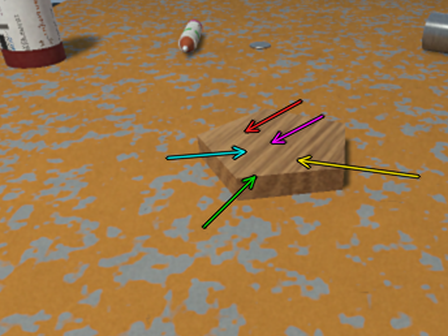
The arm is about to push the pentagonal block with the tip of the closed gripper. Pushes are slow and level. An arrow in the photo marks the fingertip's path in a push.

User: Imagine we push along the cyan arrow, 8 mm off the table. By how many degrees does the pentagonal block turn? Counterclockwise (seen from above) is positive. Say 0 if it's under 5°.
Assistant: 0

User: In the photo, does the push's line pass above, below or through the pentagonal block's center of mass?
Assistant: Through it

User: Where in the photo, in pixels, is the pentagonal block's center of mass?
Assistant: (277, 150)

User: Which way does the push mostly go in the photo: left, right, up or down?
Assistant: right

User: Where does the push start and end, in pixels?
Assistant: From (167, 158) to (244, 151)
